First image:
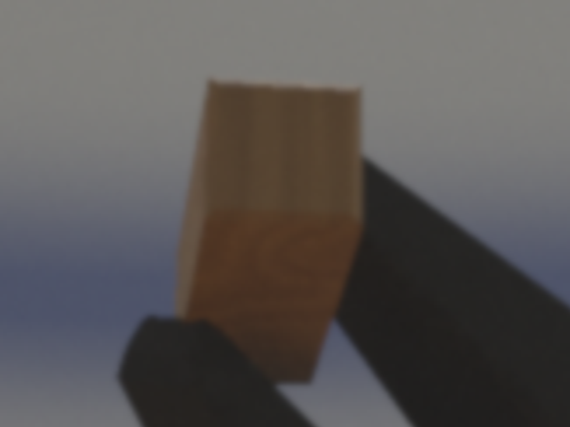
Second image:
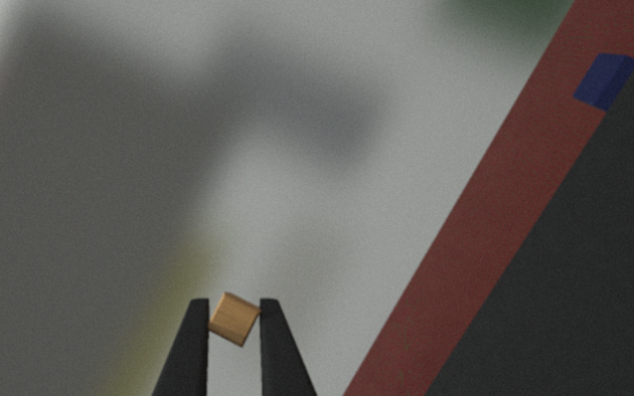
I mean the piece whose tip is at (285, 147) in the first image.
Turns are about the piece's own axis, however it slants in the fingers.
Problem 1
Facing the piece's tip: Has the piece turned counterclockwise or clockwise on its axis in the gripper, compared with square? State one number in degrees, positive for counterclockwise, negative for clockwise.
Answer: +27

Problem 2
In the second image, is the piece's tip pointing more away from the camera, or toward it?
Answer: Away
